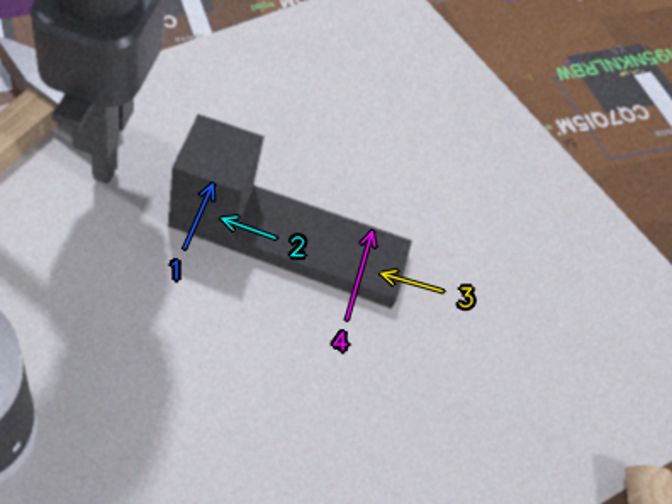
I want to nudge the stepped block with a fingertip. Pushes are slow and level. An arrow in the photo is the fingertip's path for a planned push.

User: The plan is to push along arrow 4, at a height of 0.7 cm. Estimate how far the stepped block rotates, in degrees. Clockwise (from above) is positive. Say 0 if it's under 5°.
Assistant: -30
